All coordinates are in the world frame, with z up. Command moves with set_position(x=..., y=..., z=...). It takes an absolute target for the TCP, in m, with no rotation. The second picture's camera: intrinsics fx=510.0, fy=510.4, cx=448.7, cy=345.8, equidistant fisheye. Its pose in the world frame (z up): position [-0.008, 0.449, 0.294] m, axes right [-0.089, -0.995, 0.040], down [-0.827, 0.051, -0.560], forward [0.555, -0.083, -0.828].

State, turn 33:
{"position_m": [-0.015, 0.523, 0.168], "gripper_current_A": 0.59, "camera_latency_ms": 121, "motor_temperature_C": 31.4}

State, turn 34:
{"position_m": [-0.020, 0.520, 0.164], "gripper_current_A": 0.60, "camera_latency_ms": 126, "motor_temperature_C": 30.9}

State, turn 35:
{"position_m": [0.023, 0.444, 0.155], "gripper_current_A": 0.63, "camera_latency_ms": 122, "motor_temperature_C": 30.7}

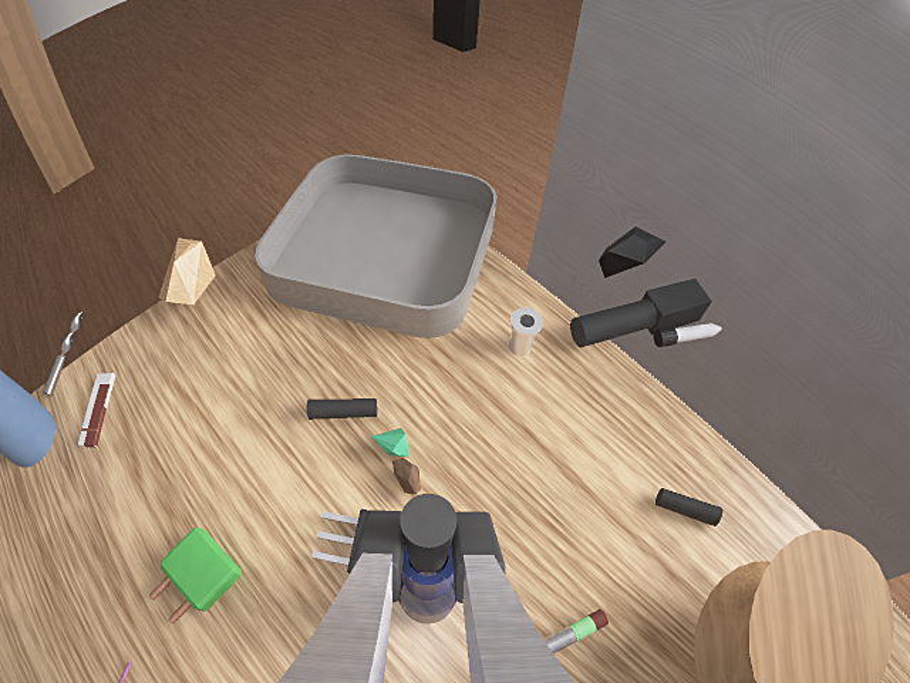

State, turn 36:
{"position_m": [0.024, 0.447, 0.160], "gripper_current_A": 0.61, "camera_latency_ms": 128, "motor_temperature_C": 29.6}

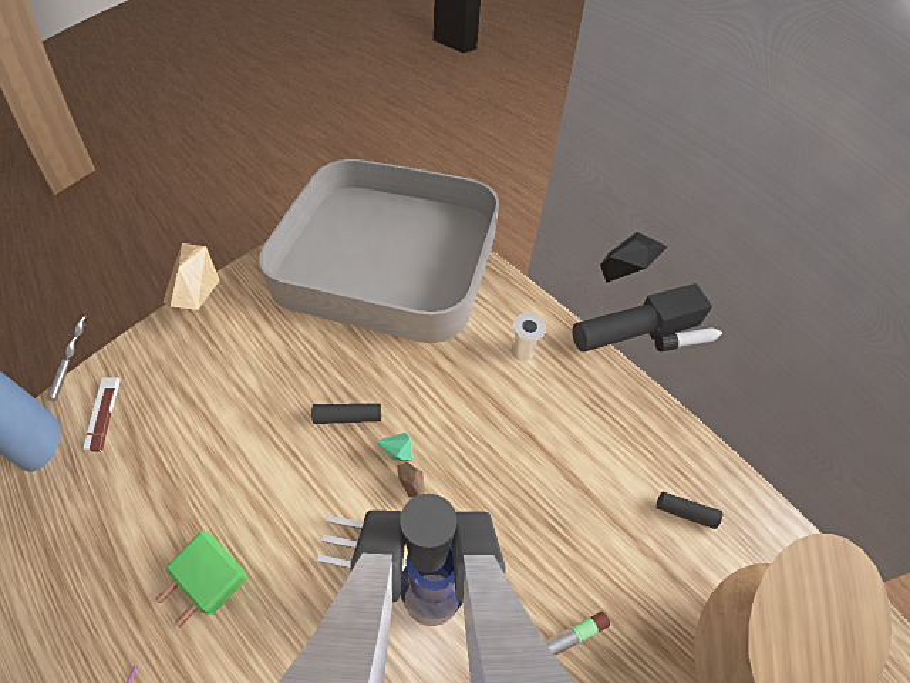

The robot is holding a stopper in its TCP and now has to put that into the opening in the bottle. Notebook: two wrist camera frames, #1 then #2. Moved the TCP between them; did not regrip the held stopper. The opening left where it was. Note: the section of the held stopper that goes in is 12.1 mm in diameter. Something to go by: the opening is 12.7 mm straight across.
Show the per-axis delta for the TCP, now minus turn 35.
[0.001, 0.003, 0.005]
